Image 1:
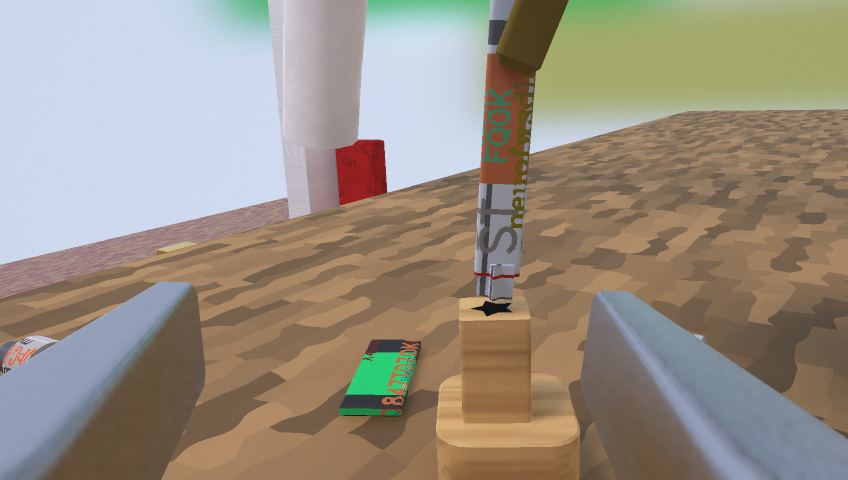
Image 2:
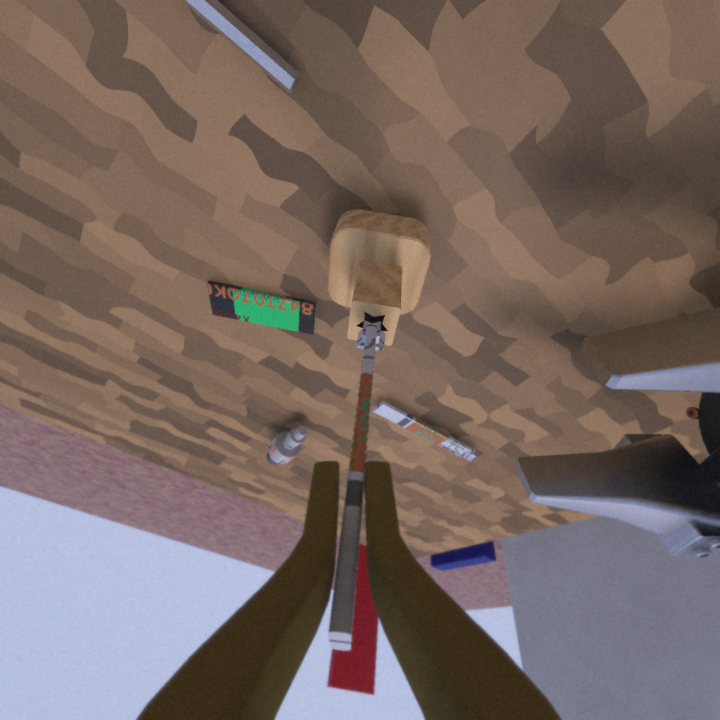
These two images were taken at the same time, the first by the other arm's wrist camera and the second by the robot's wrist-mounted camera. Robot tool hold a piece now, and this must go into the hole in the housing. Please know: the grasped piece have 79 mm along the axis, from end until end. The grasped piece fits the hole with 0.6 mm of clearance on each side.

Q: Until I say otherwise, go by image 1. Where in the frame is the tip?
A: (495, 295)

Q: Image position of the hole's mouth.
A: (493, 308)

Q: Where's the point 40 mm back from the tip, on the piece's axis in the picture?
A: (507, 122)

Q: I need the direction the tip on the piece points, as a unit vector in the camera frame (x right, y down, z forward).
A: [-0.04, 0.96, 0.26]

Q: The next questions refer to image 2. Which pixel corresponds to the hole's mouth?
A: (372, 324)

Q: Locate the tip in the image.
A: (372, 329)

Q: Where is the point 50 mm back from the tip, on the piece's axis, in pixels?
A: (357, 467)

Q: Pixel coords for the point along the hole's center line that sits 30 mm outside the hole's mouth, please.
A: (363, 395)

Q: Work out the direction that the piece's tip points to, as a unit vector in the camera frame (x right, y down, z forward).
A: [0.09, -0.64, 0.76]

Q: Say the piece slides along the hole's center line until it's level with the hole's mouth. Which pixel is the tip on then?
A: (372, 323)

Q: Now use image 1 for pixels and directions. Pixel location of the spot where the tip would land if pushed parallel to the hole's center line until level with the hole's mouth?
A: (495, 308)

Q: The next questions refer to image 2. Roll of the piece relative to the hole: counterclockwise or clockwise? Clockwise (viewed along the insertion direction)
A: Counterclockwise

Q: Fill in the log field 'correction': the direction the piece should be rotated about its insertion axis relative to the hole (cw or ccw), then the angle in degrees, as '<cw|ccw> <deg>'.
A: cw 5.5

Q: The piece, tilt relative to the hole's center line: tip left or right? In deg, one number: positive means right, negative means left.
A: -1.0

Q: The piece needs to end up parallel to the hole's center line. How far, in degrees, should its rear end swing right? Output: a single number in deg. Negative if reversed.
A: -1.0

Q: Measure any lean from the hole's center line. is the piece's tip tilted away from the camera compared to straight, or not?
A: yes

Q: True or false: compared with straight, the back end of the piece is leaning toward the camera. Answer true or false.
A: true

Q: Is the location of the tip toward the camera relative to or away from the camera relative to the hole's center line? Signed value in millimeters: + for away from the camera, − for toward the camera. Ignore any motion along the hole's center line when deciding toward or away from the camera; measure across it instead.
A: -0.5
